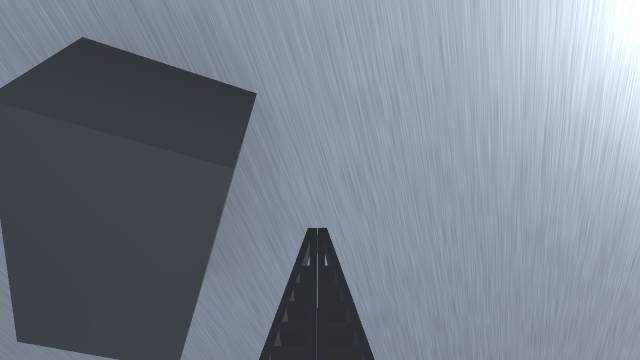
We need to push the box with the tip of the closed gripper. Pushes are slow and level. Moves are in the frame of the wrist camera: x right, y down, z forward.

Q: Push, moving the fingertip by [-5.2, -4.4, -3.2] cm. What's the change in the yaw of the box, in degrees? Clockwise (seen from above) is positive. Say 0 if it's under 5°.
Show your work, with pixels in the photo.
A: The push goes from [317, 232] to [157, 110].
In the photo, it goes mostly left.
The center of mass is at [134, 220]. Projected to the push's height, it's at [141, 208].
The push's line passes above the center of mass.
Pushing left, above the center of mass, turns it counterclockwise.
Answer: -33
